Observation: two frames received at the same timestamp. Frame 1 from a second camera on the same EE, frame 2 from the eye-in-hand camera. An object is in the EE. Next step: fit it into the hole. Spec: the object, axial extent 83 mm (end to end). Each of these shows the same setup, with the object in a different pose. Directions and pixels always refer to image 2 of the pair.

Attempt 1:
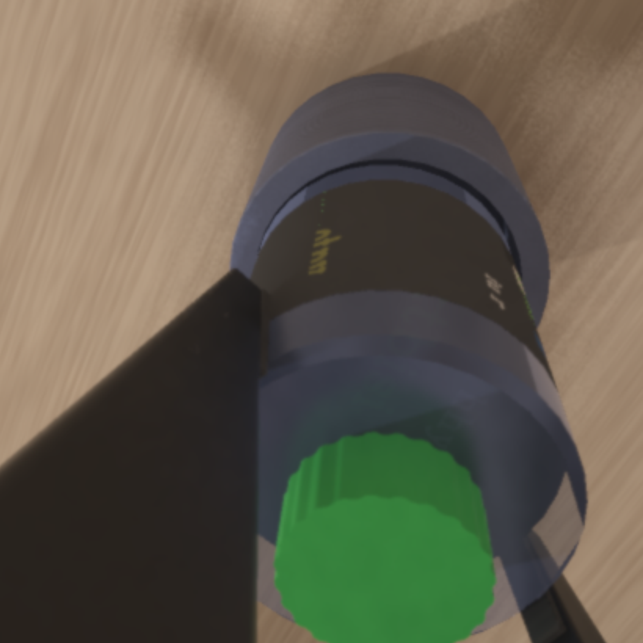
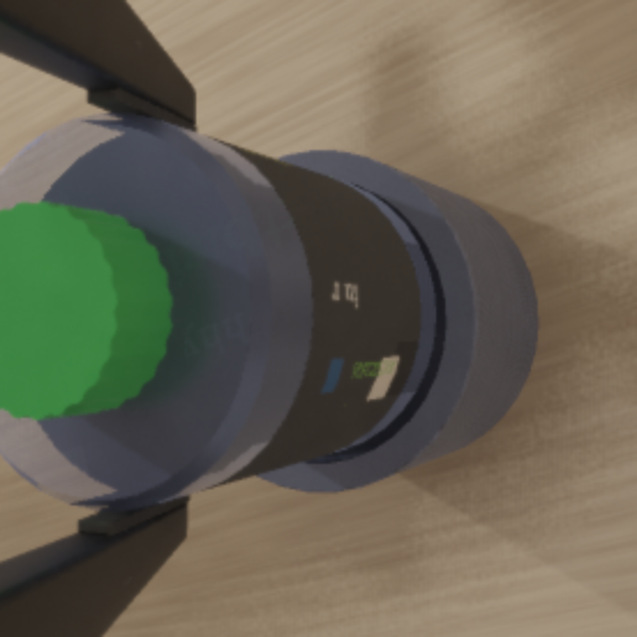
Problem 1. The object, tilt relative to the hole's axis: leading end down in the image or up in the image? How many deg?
0 degrees
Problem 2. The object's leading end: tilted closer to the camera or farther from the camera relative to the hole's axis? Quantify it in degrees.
0 degrees
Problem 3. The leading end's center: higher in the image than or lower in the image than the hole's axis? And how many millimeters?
higher, 1.1 mm
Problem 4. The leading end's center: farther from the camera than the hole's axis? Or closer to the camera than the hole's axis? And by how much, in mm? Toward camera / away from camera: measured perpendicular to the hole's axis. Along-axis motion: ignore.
0.0 mm
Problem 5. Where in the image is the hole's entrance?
(309, 321)
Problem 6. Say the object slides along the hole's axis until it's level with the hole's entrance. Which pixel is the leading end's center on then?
(310, 315)

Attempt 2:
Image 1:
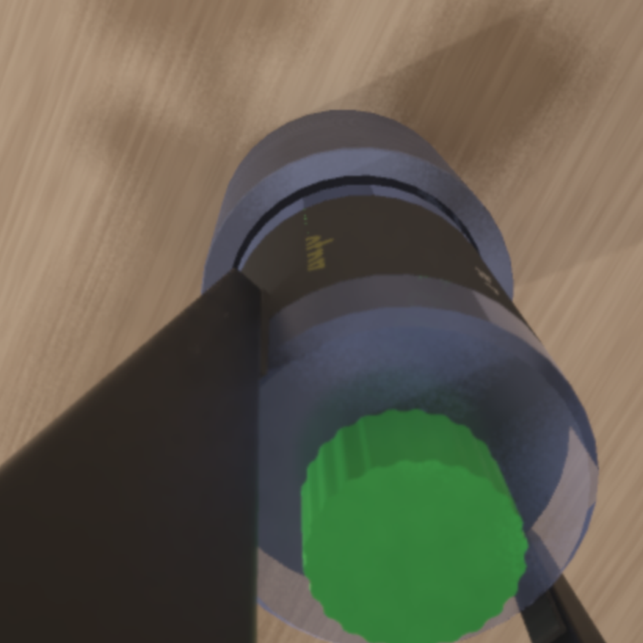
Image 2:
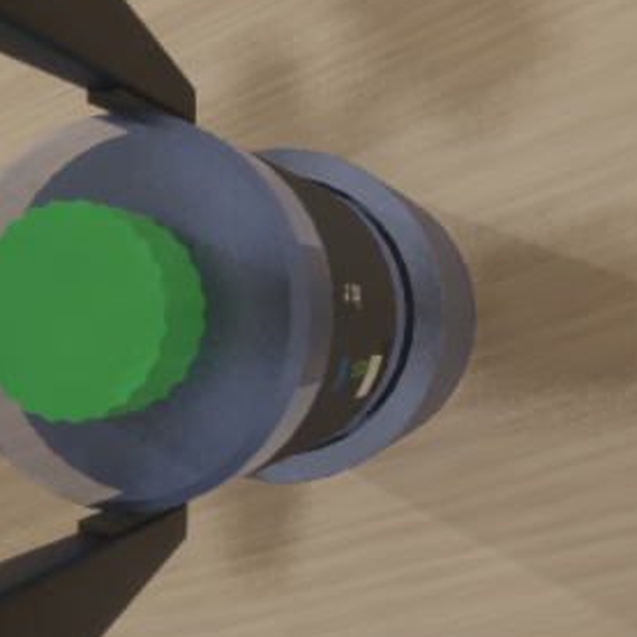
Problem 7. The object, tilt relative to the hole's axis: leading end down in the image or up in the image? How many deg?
0 degrees
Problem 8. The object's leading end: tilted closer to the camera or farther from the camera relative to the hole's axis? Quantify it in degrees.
0 degrees
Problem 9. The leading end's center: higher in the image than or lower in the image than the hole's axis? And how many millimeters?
0.0 mm
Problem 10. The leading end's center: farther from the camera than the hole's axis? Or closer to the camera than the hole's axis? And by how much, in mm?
0.0 mm
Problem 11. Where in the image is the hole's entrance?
(276, 315)
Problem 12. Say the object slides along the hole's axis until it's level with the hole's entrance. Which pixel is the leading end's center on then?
(276, 315)
